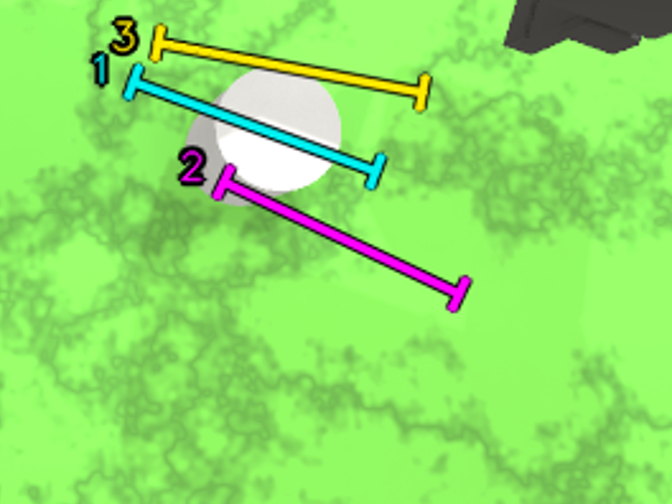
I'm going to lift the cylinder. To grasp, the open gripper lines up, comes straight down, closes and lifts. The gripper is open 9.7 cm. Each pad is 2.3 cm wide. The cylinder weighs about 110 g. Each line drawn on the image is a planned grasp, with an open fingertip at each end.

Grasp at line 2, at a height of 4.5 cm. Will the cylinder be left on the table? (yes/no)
yes
